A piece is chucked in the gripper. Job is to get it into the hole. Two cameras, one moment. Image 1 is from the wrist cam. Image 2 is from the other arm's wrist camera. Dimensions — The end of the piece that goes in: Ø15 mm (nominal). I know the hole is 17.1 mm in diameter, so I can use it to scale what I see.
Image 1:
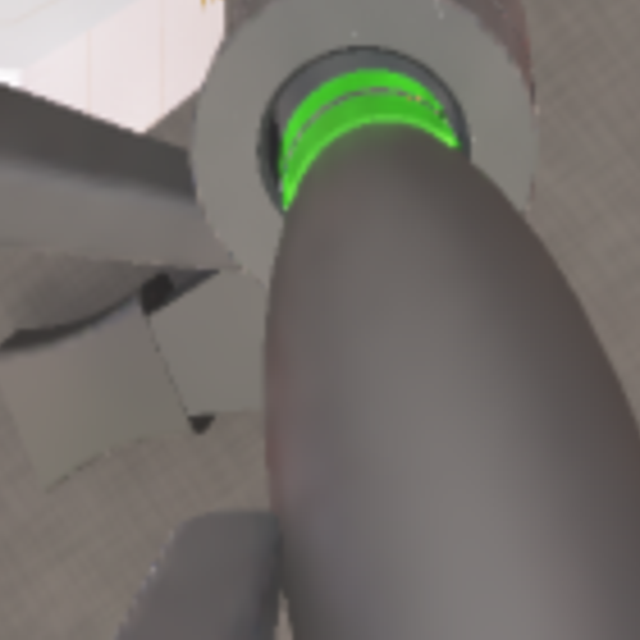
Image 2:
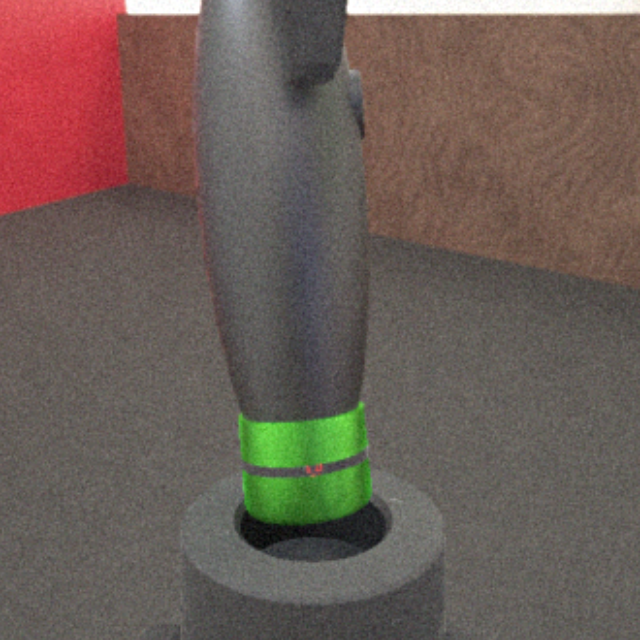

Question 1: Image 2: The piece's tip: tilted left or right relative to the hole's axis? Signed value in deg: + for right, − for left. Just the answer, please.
5
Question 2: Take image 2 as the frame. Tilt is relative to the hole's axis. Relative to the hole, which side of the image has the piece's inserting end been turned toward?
Right
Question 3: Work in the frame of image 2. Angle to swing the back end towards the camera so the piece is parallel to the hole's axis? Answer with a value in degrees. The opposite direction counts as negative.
10
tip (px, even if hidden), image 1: [366, 154]
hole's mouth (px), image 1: [363, 150]
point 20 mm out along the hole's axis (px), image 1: [344, 273]
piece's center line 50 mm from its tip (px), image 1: [475, 542]
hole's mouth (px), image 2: [313, 514]
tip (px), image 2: [309, 501]
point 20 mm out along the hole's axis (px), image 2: [313, 345]
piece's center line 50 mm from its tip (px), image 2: [273, 93]
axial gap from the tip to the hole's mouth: 1.4 mm
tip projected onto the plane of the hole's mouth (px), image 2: [309, 513]
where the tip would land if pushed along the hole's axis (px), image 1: [367, 146]
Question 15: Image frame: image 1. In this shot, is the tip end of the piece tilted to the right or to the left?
It's tilted to the left.
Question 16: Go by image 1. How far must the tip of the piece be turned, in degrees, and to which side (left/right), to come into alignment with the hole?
10 degrees, right
